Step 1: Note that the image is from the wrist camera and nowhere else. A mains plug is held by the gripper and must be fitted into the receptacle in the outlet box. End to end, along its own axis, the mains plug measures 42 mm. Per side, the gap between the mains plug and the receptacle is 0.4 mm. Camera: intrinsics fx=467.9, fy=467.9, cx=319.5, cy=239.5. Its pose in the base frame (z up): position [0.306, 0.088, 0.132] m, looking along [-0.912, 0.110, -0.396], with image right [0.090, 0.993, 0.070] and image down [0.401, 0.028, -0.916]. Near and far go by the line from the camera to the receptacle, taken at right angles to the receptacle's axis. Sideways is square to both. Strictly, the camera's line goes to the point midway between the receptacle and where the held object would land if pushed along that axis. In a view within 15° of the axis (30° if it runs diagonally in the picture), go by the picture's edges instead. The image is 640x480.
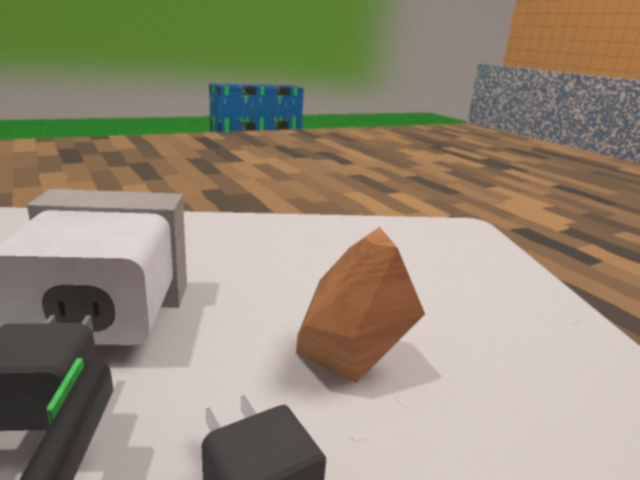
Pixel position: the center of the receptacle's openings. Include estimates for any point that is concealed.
[79, 309]
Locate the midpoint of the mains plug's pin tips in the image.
[72, 322]
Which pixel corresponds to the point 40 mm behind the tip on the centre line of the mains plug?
[19, 397]
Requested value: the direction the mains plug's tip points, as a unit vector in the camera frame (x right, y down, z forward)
[-0.09, -0.40, 0.91]
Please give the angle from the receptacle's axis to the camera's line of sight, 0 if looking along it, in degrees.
38°
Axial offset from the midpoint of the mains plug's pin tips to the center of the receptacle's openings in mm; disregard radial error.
8.0 mm
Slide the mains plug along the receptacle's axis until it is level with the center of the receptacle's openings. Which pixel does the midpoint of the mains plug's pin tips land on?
[80, 310]
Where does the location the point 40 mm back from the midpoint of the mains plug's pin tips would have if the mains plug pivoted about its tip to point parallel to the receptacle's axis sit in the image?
[19, 397]
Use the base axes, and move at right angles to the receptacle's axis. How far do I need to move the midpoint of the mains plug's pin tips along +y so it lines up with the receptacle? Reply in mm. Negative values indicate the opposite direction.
-0.5
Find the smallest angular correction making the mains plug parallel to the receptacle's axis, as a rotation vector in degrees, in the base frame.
[0, 0, 0]
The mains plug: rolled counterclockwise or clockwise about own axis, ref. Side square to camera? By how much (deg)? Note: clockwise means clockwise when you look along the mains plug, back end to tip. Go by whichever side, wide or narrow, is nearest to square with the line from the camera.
Counterclockwise, 35°
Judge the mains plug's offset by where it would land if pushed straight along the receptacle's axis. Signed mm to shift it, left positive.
0.8 mm
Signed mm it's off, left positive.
-0.8 mm
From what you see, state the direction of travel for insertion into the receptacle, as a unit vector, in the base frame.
[-1.00, 0.00, 0.00]
